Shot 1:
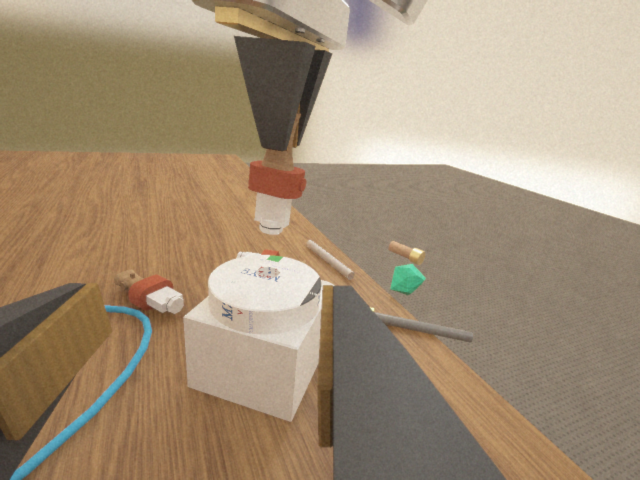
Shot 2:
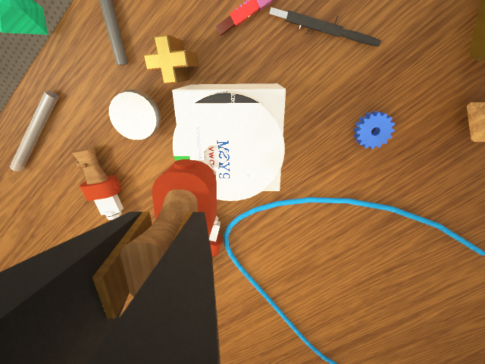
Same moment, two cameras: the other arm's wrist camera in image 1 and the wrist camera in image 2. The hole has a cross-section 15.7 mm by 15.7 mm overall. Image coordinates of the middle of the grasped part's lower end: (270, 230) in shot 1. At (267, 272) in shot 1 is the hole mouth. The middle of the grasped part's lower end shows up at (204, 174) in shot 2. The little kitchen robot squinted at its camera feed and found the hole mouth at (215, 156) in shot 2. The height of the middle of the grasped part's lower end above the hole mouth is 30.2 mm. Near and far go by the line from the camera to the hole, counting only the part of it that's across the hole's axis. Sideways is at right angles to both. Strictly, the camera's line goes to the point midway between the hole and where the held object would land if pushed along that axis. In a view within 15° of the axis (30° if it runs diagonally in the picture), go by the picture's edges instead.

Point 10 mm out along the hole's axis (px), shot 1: (268, 259)
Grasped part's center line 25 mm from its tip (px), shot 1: (274, 194)
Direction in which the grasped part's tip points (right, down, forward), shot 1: [-0.15, 0.92, 0.37]
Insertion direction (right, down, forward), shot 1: [-0.09, 0.92, 0.39]
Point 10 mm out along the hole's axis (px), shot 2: (213, 161)
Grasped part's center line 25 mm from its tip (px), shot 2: (193, 194)
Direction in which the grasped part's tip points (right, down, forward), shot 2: [0.06, -0.38, 0.92]
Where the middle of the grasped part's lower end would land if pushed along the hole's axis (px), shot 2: (212, 156)
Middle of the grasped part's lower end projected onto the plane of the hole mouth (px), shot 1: (269, 270)
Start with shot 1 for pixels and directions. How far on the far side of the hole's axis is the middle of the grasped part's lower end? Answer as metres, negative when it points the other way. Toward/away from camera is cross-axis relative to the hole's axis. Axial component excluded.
0.0021
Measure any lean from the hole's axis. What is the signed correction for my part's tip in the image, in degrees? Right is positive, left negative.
3°
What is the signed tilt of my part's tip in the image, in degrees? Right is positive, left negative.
-3°
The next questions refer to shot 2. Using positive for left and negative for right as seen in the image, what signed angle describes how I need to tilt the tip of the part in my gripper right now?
3°
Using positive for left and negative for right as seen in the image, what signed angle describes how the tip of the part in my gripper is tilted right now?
-3°
